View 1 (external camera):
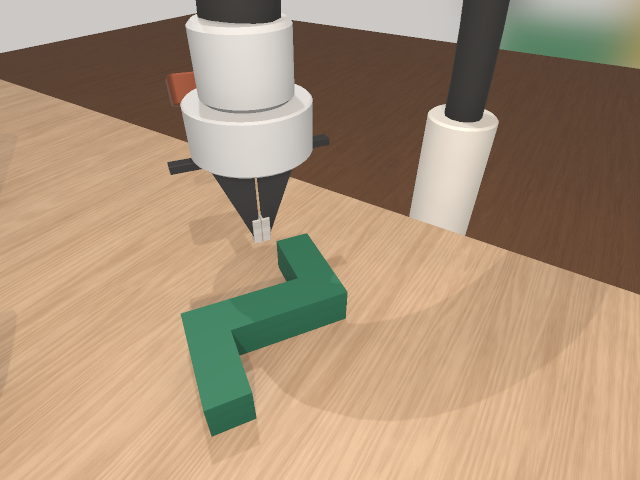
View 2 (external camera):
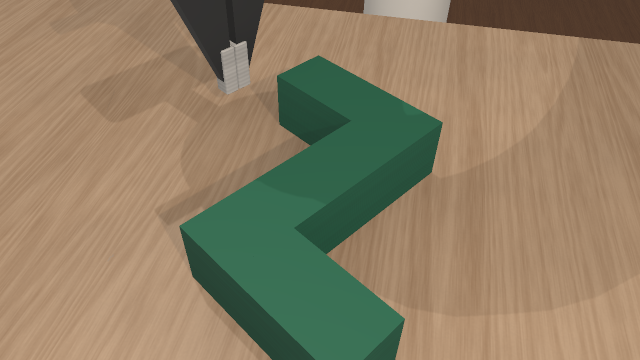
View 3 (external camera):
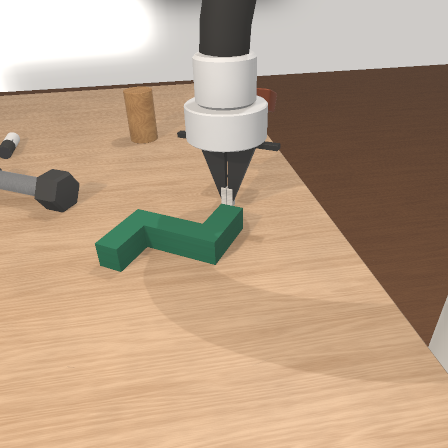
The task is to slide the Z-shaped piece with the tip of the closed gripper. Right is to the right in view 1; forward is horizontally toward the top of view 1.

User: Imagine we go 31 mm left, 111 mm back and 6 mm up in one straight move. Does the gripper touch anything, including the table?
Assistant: Yes.
